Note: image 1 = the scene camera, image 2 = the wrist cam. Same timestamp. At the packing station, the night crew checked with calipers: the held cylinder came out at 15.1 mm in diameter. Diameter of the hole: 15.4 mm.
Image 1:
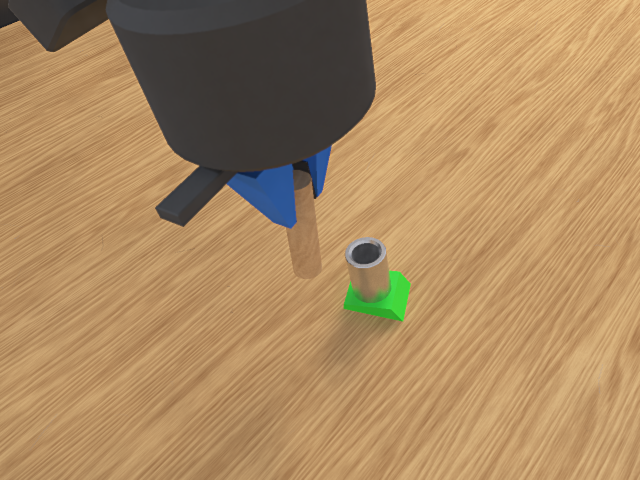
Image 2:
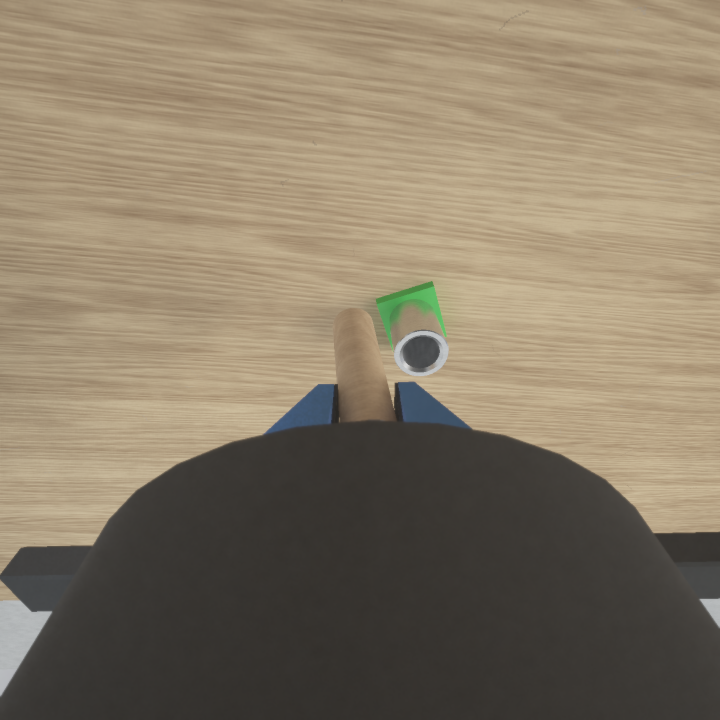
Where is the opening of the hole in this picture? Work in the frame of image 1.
(365, 251)
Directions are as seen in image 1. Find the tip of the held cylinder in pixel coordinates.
(307, 268)
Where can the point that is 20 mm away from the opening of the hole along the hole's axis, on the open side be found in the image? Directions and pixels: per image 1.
(360, 225)
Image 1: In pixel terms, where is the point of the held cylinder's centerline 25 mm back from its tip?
(302, 233)
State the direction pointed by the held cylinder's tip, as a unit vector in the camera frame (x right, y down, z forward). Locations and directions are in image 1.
[0.09, 0.72, 0.69]
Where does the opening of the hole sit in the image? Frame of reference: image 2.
(421, 354)
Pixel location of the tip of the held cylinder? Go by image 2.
(352, 326)
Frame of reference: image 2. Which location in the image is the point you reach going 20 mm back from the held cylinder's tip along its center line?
(357, 356)
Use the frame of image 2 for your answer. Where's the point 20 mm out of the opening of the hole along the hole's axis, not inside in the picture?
(429, 382)
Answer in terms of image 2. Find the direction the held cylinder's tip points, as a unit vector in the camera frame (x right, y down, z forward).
[-0.09, -0.58, 0.81]
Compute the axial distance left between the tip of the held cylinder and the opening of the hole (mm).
8
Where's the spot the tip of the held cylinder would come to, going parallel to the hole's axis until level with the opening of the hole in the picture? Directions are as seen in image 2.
(353, 317)
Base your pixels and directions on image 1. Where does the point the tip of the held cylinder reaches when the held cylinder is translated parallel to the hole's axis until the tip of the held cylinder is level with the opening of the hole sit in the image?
(310, 277)
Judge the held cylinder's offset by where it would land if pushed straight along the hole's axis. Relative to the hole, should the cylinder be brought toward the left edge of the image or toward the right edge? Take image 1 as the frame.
It should be brought toward the right edge.
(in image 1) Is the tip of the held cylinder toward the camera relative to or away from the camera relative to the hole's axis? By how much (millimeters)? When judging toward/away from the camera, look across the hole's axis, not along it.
9 mm toward
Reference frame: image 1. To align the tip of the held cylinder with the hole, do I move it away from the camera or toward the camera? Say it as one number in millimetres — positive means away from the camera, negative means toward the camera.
9
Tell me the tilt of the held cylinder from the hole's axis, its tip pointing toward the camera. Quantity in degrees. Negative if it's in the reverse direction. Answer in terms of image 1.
1.5
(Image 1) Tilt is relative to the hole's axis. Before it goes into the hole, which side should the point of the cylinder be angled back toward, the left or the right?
It should be angled back toward the right.
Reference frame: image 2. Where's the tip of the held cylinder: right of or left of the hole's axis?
Left
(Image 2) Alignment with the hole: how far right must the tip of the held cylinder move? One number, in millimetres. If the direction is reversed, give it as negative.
25
